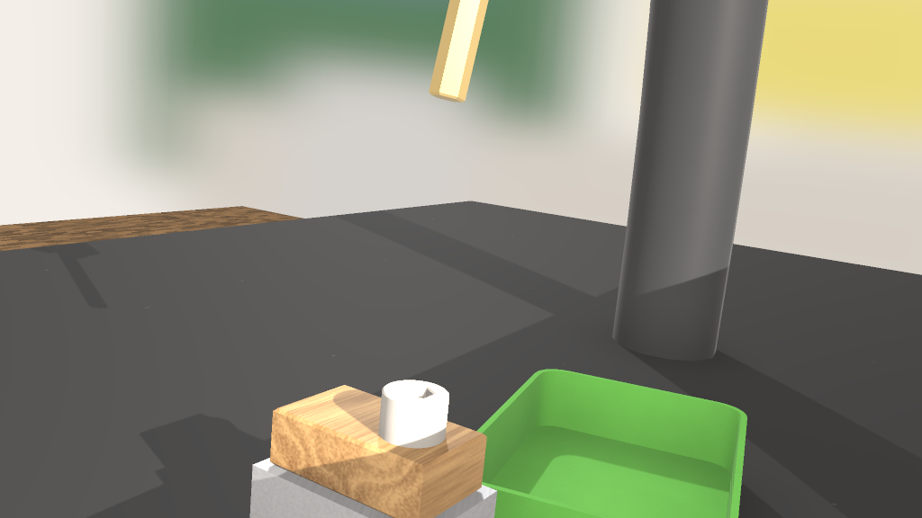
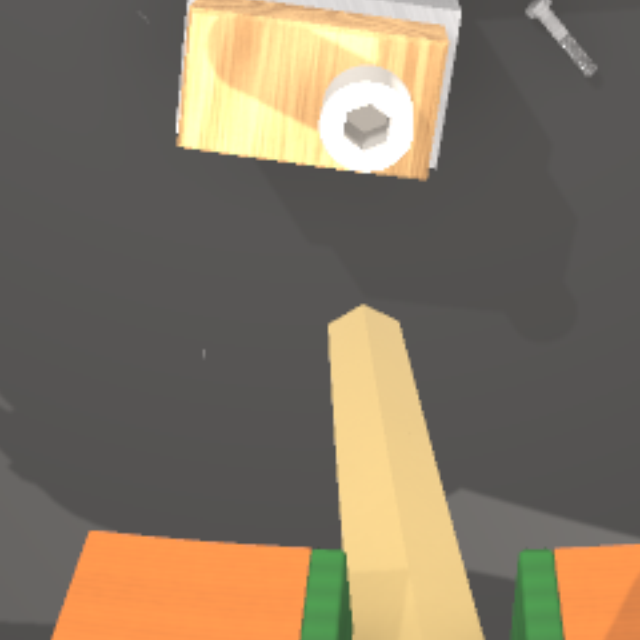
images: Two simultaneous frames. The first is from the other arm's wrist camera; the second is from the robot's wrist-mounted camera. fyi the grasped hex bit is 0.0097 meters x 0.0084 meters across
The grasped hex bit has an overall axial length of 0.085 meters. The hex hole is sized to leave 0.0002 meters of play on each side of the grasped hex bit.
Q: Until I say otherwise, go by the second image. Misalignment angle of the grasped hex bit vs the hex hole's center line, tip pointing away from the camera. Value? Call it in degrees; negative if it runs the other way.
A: 9
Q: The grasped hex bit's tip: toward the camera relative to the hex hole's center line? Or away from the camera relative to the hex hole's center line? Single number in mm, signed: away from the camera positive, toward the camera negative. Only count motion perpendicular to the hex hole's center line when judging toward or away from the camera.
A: -1
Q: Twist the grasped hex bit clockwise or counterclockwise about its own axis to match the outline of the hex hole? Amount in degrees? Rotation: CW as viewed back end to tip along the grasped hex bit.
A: Clockwise, 9°
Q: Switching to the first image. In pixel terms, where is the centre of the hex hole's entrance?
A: (415, 391)
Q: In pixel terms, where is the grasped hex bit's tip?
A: (446, 98)
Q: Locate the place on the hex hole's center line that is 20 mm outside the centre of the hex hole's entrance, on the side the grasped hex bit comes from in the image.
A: (422, 321)
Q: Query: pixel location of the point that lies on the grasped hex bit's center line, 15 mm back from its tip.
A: (459, 41)
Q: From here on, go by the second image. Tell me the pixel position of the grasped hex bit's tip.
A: (364, 340)
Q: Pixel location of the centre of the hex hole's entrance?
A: (366, 128)
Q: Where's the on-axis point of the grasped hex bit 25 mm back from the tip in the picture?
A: (379, 436)
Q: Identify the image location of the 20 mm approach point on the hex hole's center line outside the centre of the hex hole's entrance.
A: (364, 164)
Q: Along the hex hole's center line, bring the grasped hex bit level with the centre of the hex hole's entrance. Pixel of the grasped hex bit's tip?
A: (370, 125)
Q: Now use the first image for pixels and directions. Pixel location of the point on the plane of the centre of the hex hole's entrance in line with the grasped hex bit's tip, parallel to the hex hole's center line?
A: (419, 391)
